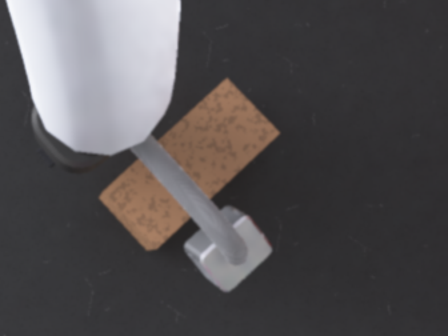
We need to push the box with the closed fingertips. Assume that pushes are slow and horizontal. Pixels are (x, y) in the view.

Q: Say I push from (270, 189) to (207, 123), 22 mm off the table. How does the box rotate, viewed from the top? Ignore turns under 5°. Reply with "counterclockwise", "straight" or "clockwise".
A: counterclockwise
